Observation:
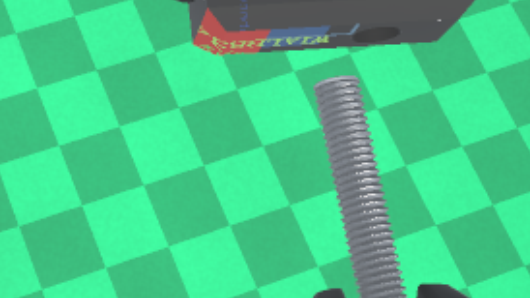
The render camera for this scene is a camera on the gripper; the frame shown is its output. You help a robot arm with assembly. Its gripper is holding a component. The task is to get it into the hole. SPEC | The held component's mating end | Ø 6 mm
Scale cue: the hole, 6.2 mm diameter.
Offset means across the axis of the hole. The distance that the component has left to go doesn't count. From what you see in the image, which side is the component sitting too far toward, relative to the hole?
The left
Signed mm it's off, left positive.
5.9 mm
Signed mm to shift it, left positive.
-5.9 mm
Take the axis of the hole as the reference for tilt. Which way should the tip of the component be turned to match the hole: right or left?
Right
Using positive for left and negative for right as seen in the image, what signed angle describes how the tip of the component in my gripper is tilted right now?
3°
